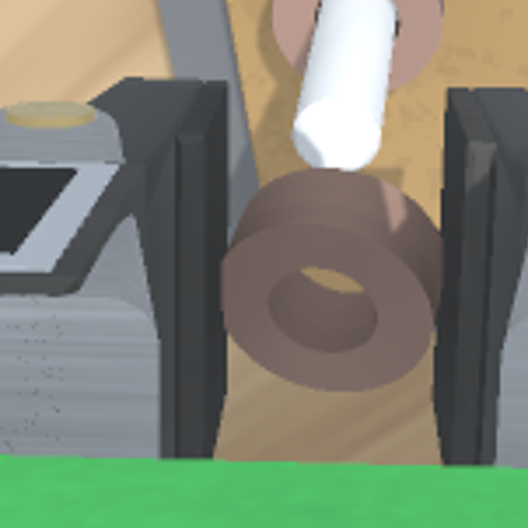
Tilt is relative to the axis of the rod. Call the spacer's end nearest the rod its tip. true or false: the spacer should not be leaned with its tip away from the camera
false

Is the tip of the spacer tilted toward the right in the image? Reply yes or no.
yes

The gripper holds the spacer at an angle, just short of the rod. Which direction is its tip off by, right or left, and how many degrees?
Right, 6 degrees

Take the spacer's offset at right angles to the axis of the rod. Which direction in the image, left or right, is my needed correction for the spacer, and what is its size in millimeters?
Left, 2 mm

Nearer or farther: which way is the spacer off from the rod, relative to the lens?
Farther

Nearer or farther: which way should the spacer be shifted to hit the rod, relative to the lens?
Nearer
